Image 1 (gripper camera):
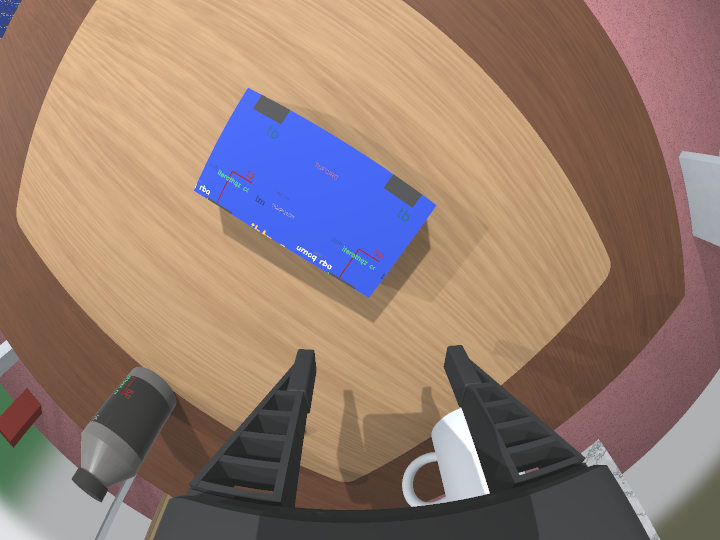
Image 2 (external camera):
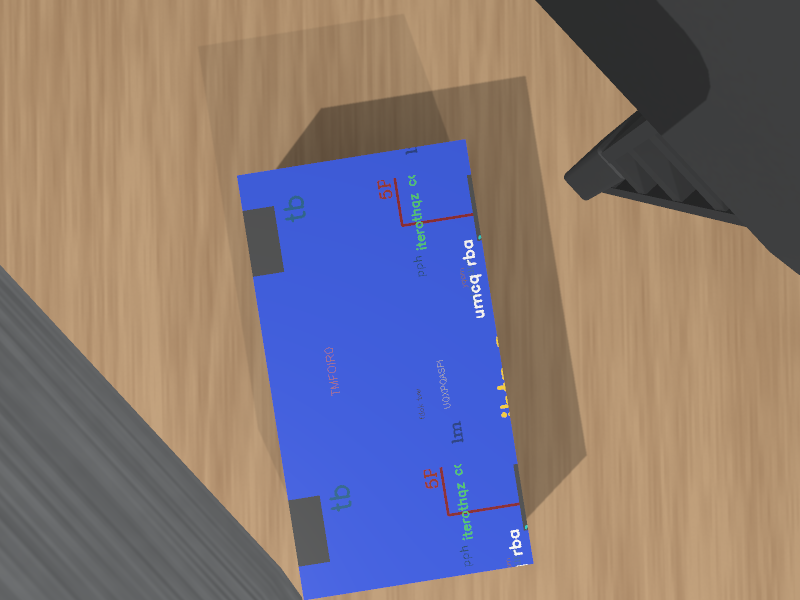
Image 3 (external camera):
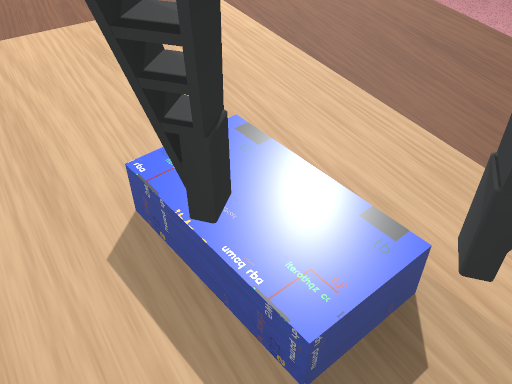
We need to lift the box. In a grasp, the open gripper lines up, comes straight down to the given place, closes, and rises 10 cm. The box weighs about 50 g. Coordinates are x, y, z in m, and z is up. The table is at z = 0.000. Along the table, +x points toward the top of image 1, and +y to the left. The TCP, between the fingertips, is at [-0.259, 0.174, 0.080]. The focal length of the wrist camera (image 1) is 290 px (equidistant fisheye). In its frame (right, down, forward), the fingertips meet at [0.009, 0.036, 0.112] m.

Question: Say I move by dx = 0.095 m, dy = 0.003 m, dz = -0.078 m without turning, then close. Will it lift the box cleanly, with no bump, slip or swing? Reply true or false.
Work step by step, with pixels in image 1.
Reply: Open fingertips: [320, 129] and [412, 130]
Their height above the table: 0.002 m
Way in: a finger hits the box at [302, 116].
Answer: false

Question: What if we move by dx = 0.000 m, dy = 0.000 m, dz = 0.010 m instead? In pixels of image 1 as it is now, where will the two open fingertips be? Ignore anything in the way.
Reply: [313, 376] and [451, 371]

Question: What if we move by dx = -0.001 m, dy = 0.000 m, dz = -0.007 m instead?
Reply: [317, 352] and [440, 349]
